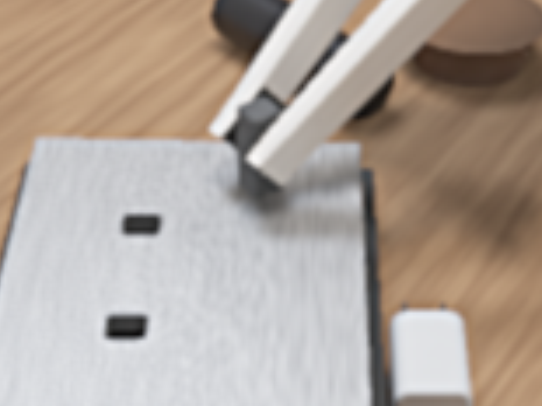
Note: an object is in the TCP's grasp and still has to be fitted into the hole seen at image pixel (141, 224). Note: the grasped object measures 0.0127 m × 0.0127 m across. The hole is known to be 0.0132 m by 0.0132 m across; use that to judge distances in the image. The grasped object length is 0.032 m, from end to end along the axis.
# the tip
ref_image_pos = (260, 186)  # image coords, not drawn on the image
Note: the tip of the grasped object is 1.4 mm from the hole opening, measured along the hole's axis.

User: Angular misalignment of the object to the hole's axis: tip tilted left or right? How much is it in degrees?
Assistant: 1° right
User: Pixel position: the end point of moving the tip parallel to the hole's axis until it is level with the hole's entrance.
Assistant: (260, 189)
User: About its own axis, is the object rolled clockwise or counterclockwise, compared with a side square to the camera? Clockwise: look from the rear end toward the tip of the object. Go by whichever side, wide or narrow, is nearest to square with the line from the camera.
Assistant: counterclockwise
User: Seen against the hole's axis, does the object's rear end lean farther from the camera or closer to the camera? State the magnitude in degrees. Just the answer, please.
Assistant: 0°
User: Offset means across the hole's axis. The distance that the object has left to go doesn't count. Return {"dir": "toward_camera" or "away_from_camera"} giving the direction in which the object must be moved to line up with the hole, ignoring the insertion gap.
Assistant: {"dir": "toward_camera"}
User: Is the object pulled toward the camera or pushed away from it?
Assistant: pushed
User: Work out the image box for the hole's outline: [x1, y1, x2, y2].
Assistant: [119, 213, 163, 236]
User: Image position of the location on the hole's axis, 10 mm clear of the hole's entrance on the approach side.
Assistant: (140, 199)
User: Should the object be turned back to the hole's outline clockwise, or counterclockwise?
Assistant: clockwise
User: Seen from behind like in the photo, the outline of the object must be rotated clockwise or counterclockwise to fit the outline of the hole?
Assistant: clockwise
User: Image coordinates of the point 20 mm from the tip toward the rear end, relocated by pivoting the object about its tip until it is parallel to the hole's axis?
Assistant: (260, 137)
